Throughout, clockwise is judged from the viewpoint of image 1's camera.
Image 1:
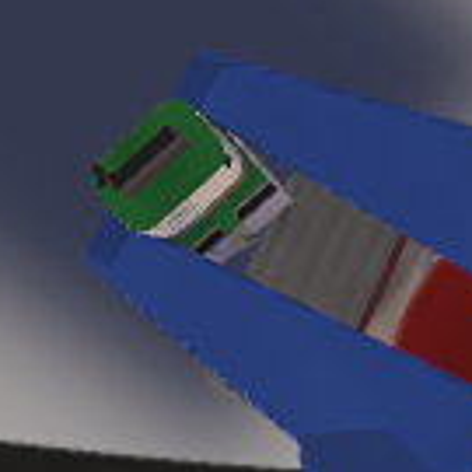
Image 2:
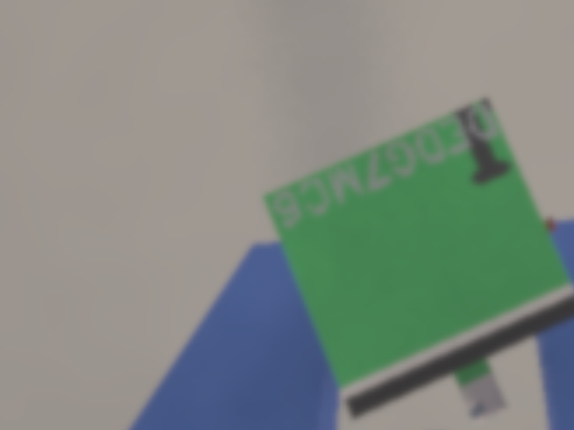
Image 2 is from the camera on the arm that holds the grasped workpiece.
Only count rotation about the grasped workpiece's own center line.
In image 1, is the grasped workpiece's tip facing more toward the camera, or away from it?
toward
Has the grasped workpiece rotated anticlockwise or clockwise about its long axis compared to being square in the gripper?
clockwise
